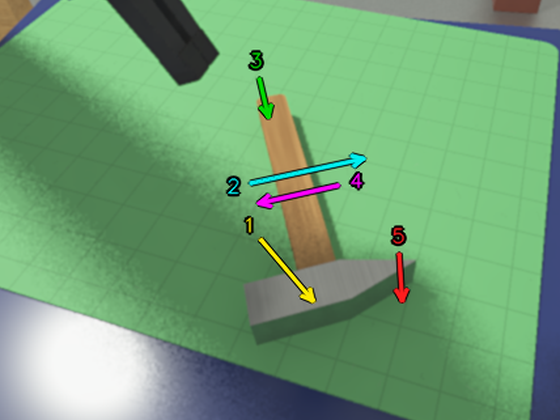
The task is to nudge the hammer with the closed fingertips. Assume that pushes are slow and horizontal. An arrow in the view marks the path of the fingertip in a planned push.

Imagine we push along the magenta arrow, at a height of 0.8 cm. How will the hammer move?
It slides, and turns counterclockwise by about 35° (seen from above).
